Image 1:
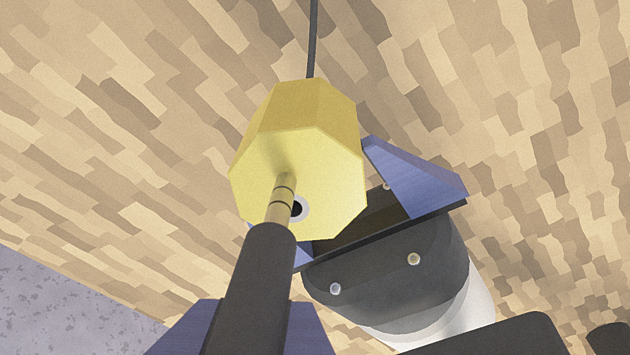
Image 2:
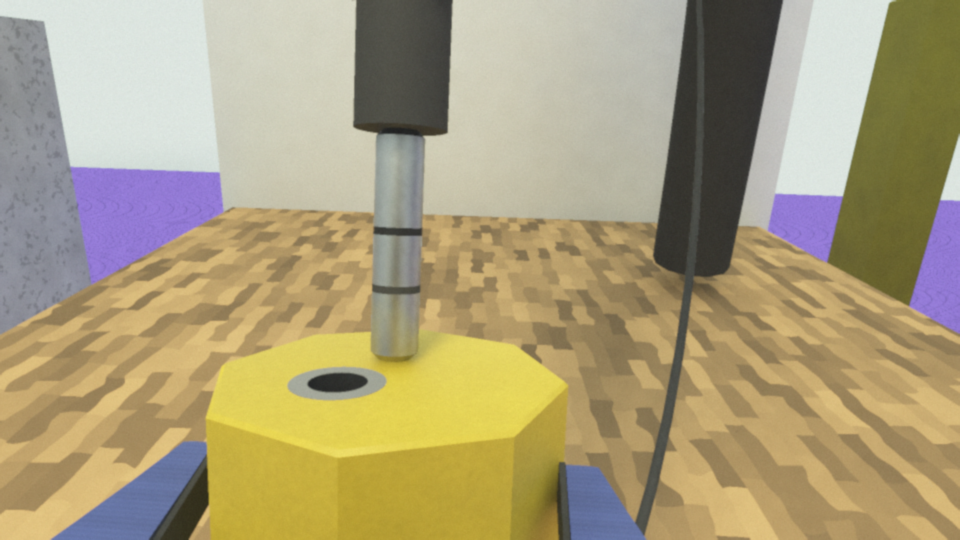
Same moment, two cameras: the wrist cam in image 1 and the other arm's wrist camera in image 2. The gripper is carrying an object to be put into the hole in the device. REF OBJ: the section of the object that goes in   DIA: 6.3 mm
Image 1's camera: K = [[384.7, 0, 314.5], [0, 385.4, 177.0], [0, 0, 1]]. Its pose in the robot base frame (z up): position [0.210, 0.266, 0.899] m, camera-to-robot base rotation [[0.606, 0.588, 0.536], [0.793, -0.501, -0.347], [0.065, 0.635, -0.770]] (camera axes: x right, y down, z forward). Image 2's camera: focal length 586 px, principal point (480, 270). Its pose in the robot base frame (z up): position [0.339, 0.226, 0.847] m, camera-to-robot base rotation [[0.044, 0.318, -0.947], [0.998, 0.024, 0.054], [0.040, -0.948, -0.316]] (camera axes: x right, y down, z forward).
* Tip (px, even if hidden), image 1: (286, 179)
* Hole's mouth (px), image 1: (291, 208)
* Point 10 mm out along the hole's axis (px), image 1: (288, 228)
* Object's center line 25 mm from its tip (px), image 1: (274, 230)
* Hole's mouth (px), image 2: (337, 382)
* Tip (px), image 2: (394, 357)
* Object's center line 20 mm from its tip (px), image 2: (398, 207)
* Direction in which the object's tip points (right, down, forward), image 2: [-0.04, 0.99, 0.10]
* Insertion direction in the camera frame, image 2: [-0.03, 0.99, 0.15]
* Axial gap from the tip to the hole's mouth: 0.3 mm
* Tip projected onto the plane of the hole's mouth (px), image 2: (394, 359)
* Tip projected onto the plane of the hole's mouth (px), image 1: (286, 179)
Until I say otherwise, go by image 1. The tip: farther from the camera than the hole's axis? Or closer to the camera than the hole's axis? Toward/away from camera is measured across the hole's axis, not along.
Closer
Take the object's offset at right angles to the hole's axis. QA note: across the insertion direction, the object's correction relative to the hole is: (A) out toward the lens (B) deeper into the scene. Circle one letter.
B
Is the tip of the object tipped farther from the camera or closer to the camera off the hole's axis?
Farther
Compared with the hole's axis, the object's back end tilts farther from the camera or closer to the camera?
Closer
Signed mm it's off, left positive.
2.9 mm
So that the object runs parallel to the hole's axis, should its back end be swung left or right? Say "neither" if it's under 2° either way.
neither
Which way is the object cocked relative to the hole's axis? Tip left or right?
Right
